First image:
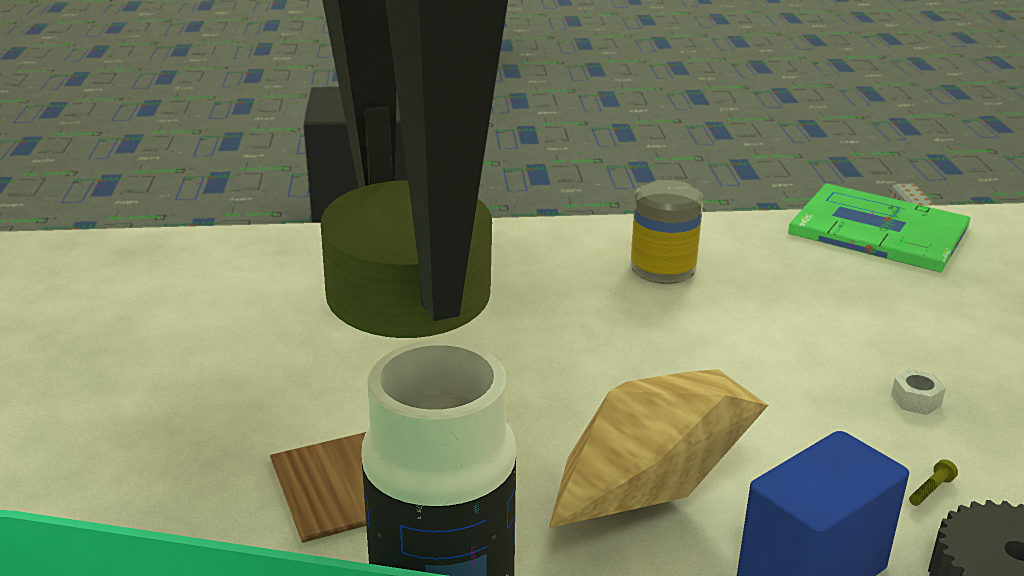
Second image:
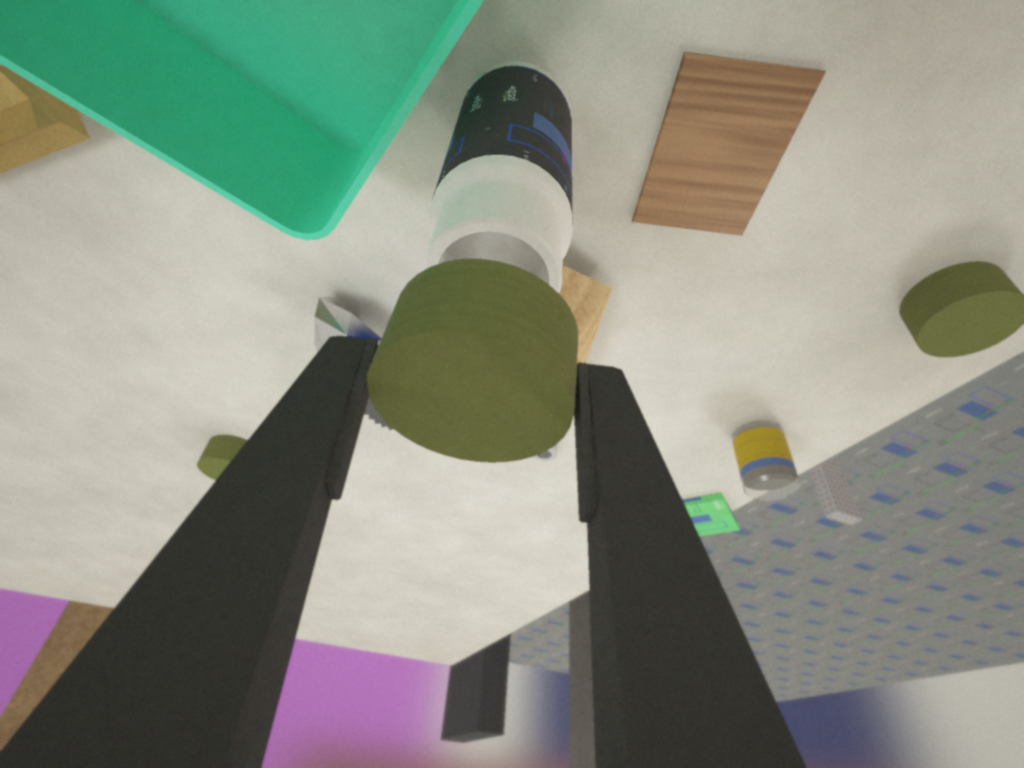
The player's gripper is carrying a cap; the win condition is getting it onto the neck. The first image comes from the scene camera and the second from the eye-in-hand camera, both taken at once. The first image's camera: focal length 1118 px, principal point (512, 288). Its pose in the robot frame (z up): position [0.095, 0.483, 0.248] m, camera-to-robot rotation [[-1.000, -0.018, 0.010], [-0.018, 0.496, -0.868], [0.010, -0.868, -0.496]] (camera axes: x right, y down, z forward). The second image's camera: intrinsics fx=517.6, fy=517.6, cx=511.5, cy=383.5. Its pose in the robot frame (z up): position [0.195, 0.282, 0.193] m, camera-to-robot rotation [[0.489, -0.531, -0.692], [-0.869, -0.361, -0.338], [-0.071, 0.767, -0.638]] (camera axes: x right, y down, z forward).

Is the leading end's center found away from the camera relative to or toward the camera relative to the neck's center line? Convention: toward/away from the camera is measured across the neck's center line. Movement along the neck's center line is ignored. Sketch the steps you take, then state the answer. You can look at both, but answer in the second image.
The second image: leading end at (486, 334), neck at (492, 280)
The first image: leading end at (408, 291), neck at (437, 376)
Let g be the gap along the axis, d the offset away from the second image's camera, and s the offset to the right in the second image
s ≈ 0.2 mm
In the second image it looks 11.3 mm out along the axis: 0.63 g + 0.77 d = 11.3
In the first image it looks -6.2 mm across the axis (right is positive): 0.96 d - 0.28 s = -6.2
Solving: g = 25.8 mm, d = -6.4 mm
=> toward
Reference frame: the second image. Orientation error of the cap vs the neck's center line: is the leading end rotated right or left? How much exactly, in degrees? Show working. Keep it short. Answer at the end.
Leading end at (486, 334)
10 mm back along its center line: (478, 369)
If it were straight, that would be at (480, 369)
The difference has a component of 2.9 px left
At about 5.03 px/mm, that's 2.9 / 5.03 = 0.6 mm
Its rear end leans asin(0.6 / 10) = 3° that way, so its leading end points right
=> 3 degrees right
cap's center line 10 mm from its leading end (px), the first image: (407, 255)
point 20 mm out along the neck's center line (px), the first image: (435, 307)
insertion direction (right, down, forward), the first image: [-0.01, 0.87, 0.50]
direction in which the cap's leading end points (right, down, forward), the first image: [-0.03, 0.84, 0.54]
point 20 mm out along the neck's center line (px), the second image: (484, 336)
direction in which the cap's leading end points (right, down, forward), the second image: [0.13, -0.76, 0.64]
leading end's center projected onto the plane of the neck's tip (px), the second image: (496, 260)
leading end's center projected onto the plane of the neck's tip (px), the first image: (412, 380)
